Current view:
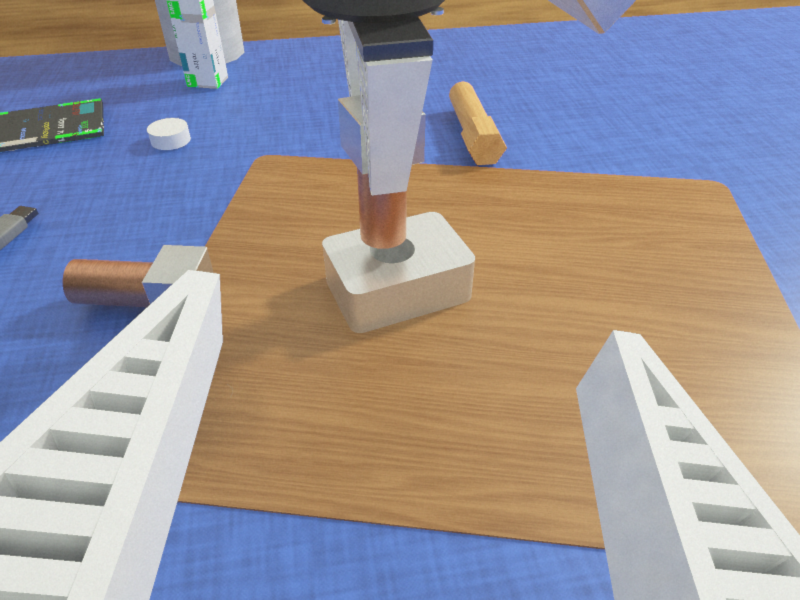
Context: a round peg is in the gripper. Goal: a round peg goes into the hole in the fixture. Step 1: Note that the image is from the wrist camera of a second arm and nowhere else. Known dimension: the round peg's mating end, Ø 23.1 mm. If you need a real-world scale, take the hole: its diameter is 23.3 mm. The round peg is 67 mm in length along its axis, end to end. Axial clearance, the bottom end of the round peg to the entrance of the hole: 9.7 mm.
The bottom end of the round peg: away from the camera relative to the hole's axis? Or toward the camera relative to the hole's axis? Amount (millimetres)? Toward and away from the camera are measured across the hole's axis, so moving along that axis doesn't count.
Toward, 1.2 mm
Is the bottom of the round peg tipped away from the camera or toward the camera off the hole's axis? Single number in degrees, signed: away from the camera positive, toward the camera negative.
-2.1
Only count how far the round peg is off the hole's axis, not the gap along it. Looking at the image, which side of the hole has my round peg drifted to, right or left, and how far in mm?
Left, 4.4 mm
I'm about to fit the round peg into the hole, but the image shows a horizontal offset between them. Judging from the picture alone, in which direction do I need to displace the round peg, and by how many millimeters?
Right, 4.4 mm.
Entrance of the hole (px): (392,249)
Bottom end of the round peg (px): (383,235)
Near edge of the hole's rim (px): (392,263)
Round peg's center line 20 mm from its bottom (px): (382,200)
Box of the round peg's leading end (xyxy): [360, 222, 406, 248]
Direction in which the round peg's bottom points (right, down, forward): [0.00, 0.76, 0.65]
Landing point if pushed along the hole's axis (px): (383,250)
